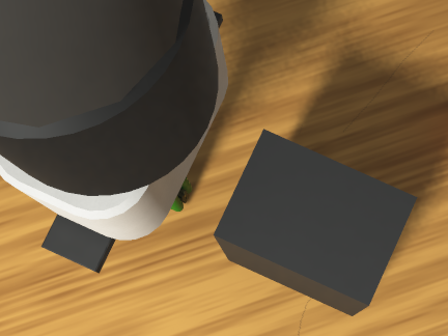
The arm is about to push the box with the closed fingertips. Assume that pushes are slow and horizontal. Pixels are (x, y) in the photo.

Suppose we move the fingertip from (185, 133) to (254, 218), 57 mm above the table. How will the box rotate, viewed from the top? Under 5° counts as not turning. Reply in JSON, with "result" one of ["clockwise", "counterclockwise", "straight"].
{"result": "counterclockwise"}
